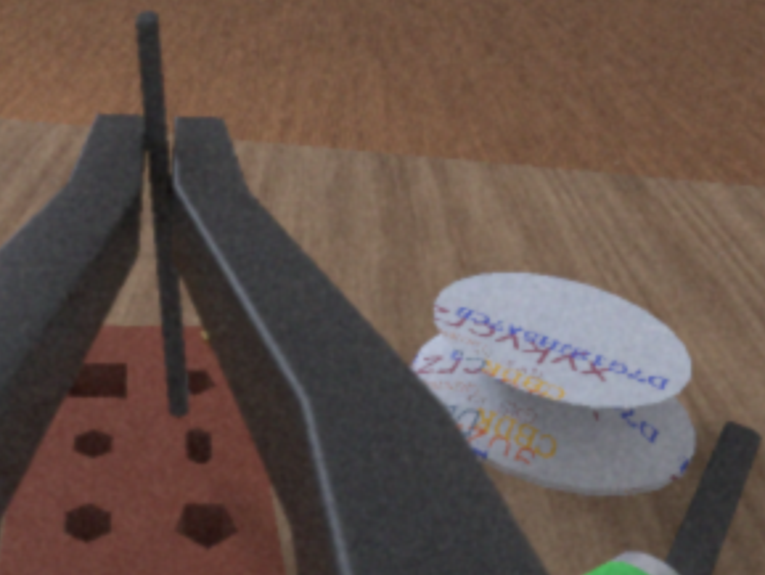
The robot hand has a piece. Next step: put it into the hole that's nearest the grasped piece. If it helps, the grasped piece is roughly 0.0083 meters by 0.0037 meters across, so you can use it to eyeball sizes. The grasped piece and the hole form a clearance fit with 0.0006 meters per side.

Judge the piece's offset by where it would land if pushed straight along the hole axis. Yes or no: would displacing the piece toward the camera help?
Yes

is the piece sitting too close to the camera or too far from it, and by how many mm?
too far from the camera, 1.2 mm

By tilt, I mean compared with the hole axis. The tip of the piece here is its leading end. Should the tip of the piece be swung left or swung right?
It should be swung left.

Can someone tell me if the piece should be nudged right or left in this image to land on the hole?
It should be nudged right.

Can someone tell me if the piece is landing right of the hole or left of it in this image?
It's landing left of it.

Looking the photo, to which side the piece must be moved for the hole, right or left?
Right
